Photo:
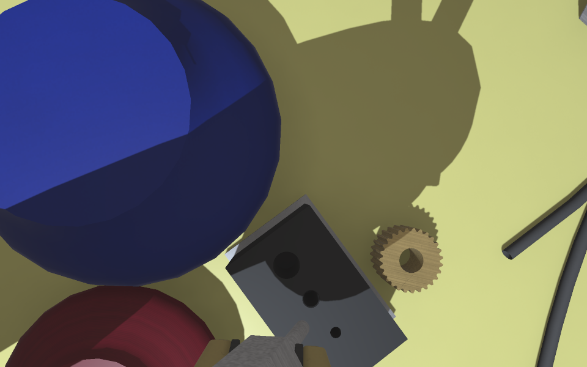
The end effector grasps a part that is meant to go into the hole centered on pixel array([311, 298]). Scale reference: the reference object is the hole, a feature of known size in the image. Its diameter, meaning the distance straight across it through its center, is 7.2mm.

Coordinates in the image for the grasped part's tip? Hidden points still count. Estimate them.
(302, 327)
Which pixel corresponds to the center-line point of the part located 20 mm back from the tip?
(290, 344)
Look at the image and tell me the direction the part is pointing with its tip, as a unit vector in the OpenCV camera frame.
[0.24, 0.16, 0.96]
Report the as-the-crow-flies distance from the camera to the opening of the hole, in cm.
15.2 cm
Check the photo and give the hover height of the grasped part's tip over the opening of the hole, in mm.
15.7
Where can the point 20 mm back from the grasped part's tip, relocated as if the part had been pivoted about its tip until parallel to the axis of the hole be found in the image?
(307, 352)
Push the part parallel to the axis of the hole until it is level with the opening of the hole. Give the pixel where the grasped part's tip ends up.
(300, 312)
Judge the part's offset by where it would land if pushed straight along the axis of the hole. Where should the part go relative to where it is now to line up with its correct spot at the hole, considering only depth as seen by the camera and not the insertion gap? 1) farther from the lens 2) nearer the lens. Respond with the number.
2
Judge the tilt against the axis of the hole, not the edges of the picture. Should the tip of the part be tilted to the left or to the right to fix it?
The tip should be tilted to the left.
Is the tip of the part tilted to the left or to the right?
The tip is tilted to the right.
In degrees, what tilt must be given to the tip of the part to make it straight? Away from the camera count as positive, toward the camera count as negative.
-11°
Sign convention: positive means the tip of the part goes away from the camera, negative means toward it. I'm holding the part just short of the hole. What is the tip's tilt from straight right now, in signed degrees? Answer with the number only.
11
